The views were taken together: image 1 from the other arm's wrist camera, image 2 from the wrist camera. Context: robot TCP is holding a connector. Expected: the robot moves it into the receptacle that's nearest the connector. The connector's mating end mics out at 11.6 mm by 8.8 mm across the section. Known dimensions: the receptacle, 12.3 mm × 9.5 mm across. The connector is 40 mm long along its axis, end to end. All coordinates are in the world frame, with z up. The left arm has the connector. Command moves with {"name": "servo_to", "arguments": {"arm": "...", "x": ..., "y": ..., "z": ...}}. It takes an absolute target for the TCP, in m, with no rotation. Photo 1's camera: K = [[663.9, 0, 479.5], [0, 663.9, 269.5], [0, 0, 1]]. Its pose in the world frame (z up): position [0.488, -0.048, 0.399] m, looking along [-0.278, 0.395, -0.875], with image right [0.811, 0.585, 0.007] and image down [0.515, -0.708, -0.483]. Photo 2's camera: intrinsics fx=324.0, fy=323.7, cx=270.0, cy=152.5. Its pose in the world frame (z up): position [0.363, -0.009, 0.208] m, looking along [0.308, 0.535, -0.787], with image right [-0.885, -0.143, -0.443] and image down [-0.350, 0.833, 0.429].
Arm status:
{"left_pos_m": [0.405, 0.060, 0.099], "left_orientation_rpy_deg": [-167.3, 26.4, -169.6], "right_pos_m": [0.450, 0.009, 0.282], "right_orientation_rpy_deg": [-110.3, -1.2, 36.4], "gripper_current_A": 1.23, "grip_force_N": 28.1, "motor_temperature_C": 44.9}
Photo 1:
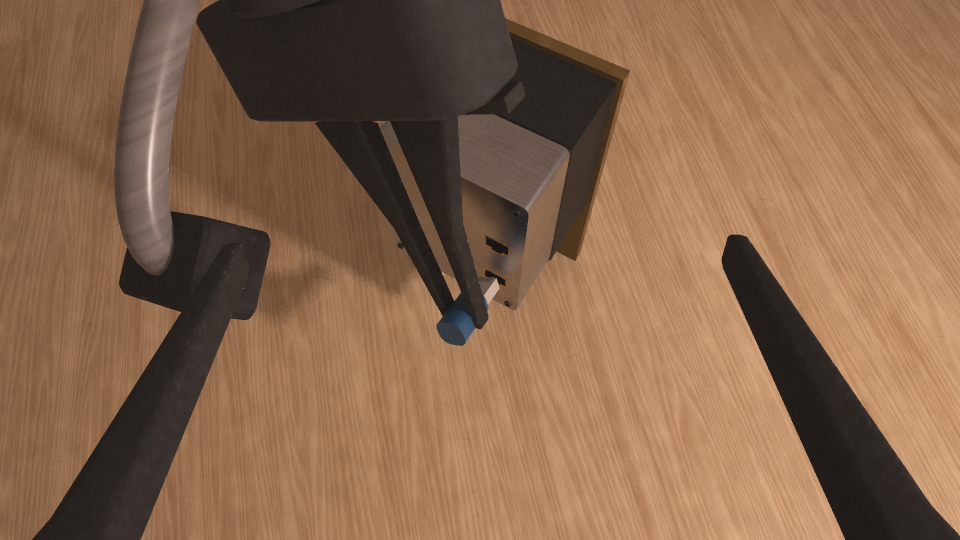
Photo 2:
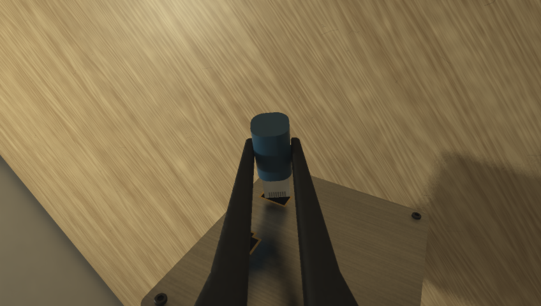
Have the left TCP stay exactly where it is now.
{"name": "servo_to", "arguments": {"arm": "left", "x": 0.405, "y": 0.060, "z": 0.099}}
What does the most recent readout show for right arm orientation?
[-110.3, -1.2, 36.4]
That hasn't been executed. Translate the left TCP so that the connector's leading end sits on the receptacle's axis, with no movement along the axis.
{"name": "servo_to", "arguments": {"arm": "left", "x": 0.406, "y": 0.060, "z": 0.097}}
